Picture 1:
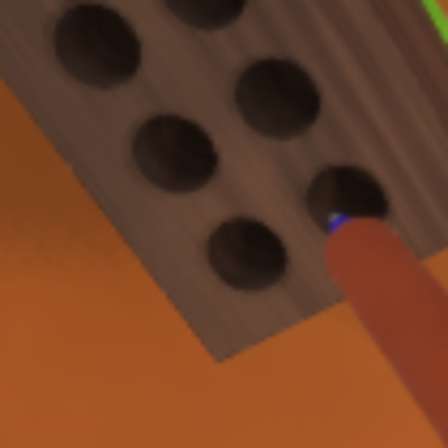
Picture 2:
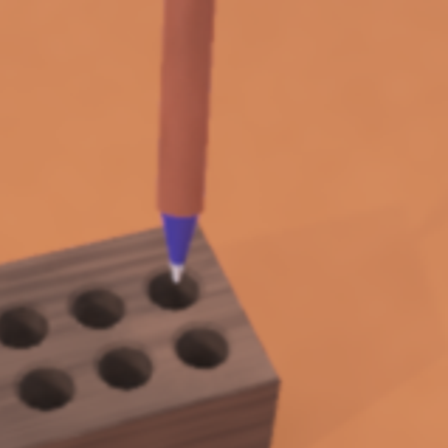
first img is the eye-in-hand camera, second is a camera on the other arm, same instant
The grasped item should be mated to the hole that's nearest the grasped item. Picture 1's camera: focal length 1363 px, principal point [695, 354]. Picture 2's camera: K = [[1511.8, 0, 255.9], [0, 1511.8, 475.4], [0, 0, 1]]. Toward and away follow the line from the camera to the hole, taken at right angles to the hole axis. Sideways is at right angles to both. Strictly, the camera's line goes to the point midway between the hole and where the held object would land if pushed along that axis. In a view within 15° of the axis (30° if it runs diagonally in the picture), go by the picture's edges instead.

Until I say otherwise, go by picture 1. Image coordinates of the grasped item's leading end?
[334, 218]
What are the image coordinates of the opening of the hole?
[345, 206]
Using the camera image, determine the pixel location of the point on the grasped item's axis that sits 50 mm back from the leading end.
[439, 352]
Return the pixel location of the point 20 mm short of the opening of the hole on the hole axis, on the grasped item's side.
[314, 262]
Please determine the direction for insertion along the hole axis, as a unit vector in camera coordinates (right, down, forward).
[-0.04, -0.44, 0.90]
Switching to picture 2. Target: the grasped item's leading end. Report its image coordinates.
[176, 281]
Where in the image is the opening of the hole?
[174, 287]
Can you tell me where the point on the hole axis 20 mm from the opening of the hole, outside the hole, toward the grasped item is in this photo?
[178, 218]
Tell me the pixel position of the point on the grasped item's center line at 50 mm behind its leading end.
[188, 35]
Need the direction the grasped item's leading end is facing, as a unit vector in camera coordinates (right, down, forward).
[-0.07, 0.86, 0.51]
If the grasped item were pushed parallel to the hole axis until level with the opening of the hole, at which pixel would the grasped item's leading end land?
[176, 291]
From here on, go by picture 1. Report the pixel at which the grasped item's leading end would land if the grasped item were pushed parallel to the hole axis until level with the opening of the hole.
[339, 210]
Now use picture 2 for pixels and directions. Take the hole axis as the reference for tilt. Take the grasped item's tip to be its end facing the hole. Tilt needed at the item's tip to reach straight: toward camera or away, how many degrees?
Away, 23.7°
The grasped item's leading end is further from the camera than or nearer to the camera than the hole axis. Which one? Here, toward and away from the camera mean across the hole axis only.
nearer
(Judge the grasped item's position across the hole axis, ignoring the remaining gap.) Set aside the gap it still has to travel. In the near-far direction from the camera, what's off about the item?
It's too near the camera.
